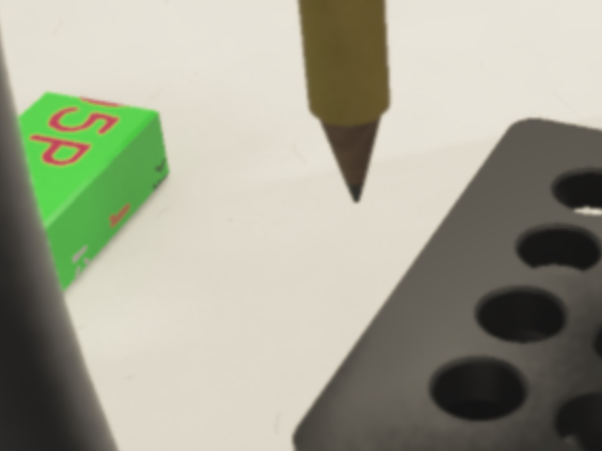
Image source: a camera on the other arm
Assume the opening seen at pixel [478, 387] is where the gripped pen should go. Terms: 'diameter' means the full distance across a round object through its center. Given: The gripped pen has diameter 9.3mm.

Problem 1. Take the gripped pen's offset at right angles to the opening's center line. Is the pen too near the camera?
No
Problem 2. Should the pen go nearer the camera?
Yes
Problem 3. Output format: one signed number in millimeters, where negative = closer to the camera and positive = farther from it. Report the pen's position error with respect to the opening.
26
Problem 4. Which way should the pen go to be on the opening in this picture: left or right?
right
